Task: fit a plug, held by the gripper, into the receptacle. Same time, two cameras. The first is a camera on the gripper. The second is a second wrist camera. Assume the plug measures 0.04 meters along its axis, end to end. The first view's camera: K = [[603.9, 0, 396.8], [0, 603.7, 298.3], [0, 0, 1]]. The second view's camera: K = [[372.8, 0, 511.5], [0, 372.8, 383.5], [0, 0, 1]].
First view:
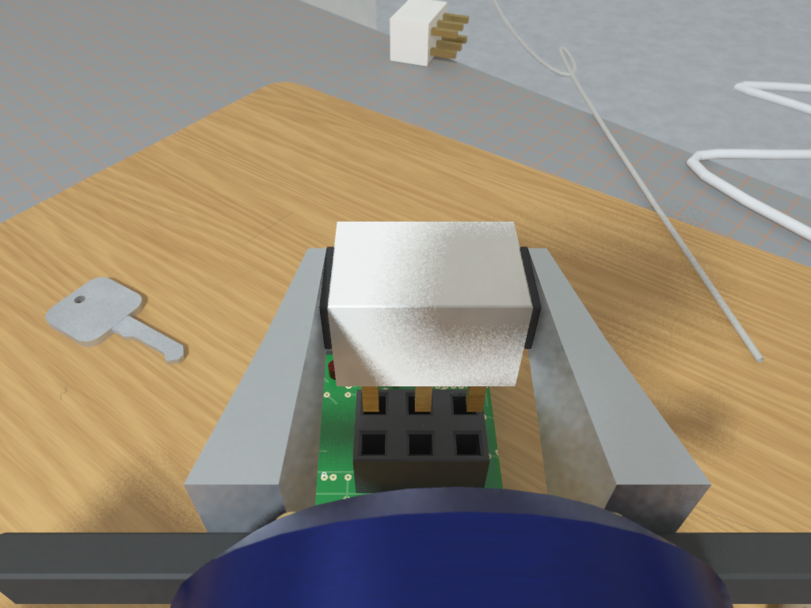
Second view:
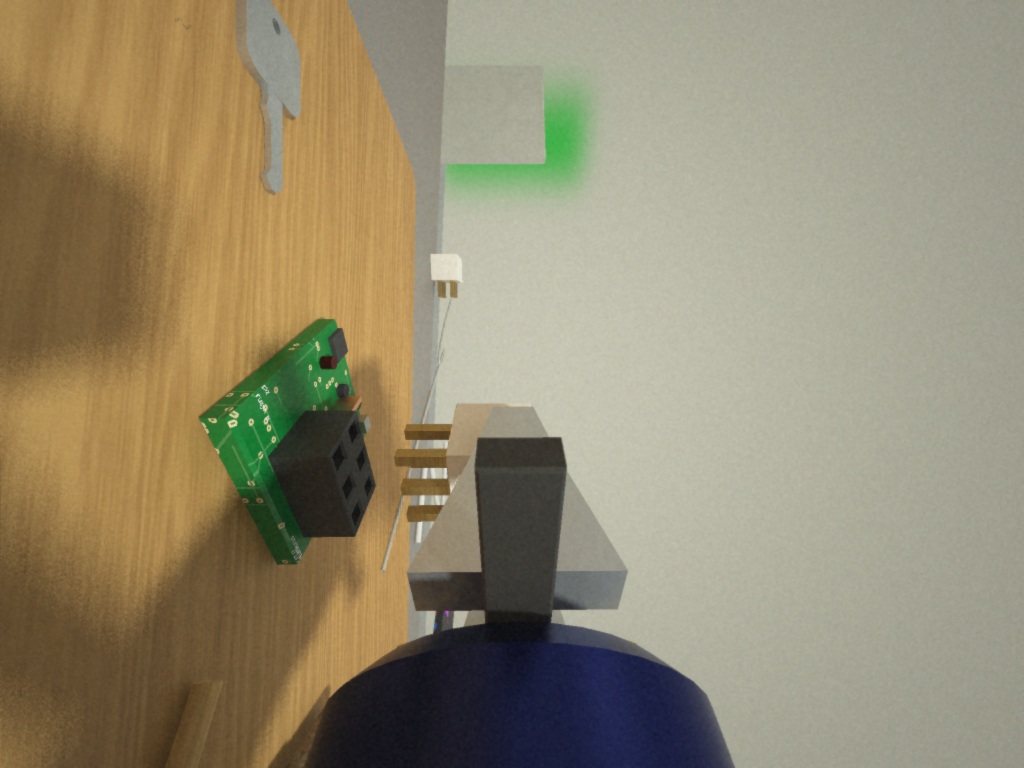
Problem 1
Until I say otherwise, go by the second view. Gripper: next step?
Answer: It's lined up and straight, so slide it straight in.
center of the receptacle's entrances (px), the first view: x=420, y=422
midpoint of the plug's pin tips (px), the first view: x=421, y=384
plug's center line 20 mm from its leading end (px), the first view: x=424, y=328
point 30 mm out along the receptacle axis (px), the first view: x=423, y=347
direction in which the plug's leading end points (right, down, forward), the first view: [0.00, 0.71, 0.71]
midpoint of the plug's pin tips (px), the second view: x=407, y=473
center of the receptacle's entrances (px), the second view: x=356, y=473
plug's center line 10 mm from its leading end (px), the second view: x=438, y=472
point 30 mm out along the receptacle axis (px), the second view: x=449, y=472
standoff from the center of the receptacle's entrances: 16.3 mm
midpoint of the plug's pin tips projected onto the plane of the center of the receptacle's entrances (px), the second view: x=356, y=473
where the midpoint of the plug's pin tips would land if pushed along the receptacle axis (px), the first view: x=420, y=422
